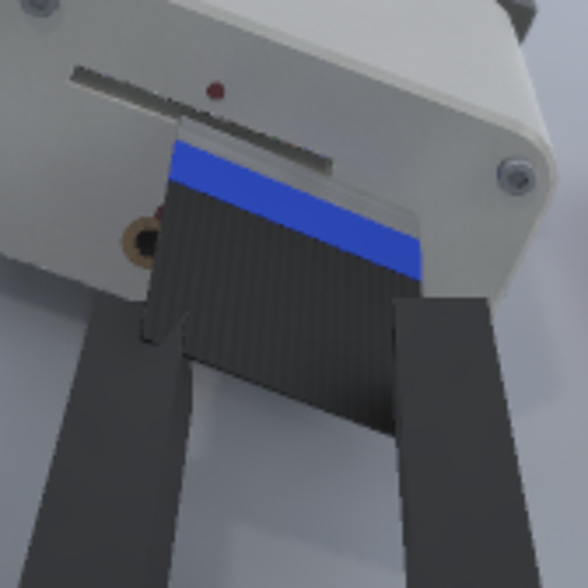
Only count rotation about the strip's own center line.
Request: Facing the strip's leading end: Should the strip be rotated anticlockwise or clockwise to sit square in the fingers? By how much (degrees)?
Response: clockwise, 28°

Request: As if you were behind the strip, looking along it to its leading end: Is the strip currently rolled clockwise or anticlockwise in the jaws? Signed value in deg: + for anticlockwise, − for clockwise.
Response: -28
